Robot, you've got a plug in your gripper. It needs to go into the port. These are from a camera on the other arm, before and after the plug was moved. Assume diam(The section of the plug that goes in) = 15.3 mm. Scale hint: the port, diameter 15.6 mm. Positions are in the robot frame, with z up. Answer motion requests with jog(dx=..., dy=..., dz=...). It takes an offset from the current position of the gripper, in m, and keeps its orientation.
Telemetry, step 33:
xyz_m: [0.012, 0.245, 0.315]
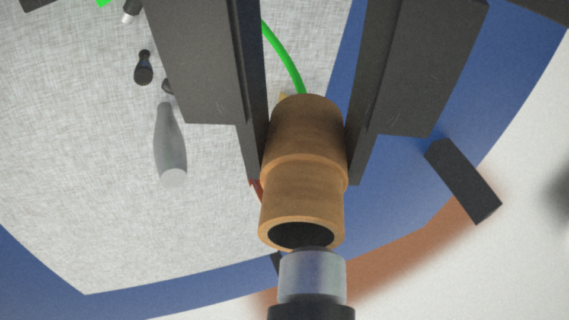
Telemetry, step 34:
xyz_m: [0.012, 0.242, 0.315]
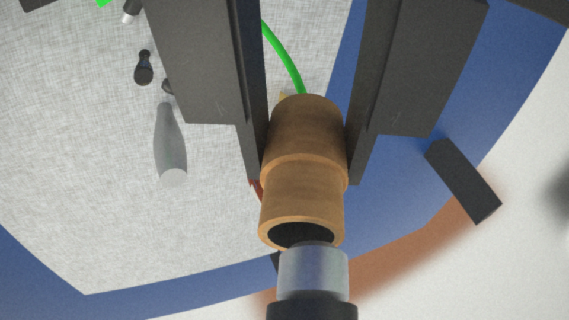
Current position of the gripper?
[0.012, 0.242, 0.315]
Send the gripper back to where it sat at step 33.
jog(dx=0.000, dy=0.003, dz=0.000)
